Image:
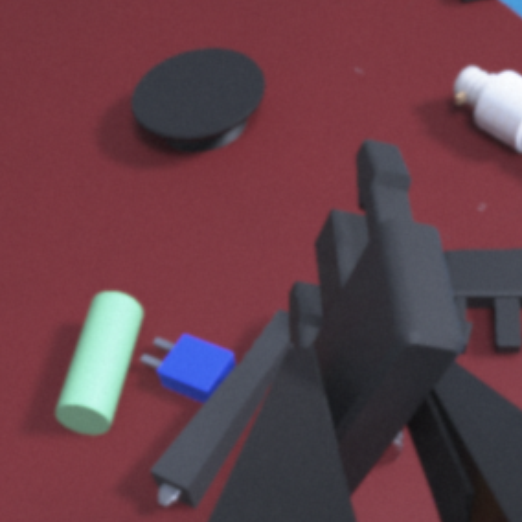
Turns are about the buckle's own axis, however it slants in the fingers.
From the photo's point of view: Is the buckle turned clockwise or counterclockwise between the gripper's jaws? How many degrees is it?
17° clockwise

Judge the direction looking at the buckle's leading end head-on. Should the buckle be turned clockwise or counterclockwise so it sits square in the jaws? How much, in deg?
17° clockwise
